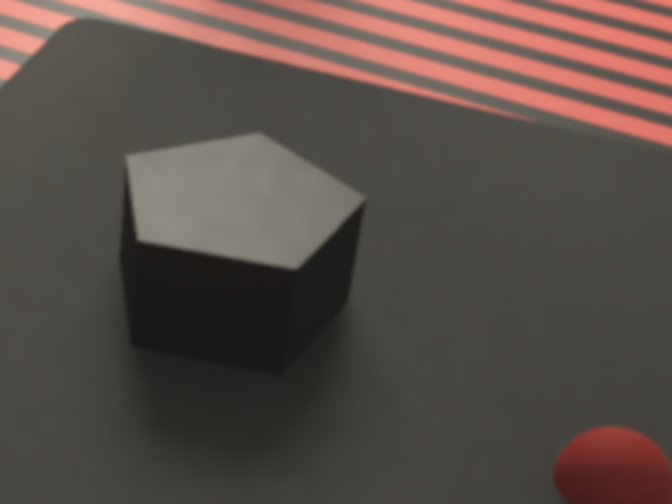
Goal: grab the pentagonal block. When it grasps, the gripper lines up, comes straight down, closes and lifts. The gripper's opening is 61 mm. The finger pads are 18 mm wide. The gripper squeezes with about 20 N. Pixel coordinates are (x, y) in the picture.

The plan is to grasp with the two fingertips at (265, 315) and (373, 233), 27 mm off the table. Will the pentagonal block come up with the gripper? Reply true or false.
true
